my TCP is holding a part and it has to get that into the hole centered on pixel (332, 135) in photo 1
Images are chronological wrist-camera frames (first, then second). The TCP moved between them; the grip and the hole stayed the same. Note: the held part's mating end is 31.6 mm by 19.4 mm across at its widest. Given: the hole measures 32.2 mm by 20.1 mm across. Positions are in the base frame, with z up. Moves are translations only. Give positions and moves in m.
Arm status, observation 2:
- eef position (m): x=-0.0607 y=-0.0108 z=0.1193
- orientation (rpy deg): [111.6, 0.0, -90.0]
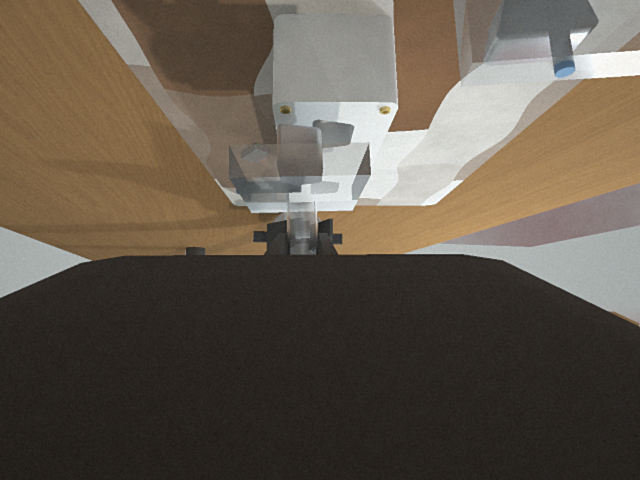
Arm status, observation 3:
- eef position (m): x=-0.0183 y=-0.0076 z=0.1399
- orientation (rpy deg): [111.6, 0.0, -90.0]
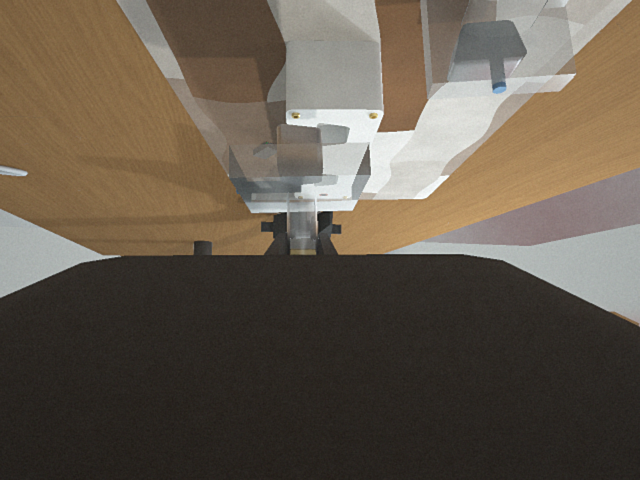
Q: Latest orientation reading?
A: [111.6, 0.0, -90.0]

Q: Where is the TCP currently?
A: x=-0.0183 y=-0.0076 z=0.1399

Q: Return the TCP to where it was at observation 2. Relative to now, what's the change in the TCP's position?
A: x=-0.0424 y=-0.0032 z=-0.0206

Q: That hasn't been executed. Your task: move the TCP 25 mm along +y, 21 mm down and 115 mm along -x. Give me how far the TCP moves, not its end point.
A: x=-0.1150 y=0.0250 z=-0.0210
